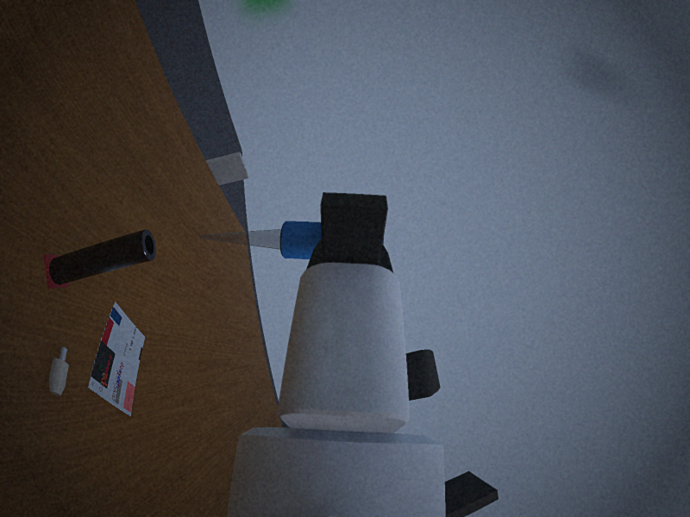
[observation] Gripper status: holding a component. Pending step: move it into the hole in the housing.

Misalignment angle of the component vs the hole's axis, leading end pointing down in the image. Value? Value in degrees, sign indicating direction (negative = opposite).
-12

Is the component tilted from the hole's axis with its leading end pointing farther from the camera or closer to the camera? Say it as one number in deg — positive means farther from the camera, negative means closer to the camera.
17

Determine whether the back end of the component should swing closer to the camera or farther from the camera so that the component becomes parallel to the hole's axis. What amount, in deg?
Farther, 17 degrees

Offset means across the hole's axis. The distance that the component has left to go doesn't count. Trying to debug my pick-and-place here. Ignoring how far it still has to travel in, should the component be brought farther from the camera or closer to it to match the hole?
Farther

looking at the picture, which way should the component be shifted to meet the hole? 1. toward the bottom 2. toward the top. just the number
2

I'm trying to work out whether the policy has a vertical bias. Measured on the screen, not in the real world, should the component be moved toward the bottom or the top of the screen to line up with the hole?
Top

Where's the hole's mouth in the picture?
(149, 244)

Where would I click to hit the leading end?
(200, 236)

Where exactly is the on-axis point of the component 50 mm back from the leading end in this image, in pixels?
(282, 239)

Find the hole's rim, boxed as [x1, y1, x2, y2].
[145, 234, 153, 254]

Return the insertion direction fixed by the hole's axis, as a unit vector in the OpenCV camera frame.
[-0.95, 0.20, -0.23]

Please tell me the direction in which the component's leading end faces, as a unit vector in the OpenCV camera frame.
[-1.00, -0.05, 0.01]

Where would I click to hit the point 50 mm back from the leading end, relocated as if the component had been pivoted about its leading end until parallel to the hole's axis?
(283, 219)

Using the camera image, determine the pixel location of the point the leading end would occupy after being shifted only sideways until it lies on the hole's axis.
(200, 232)

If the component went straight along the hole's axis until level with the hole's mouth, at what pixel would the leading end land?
(148, 249)
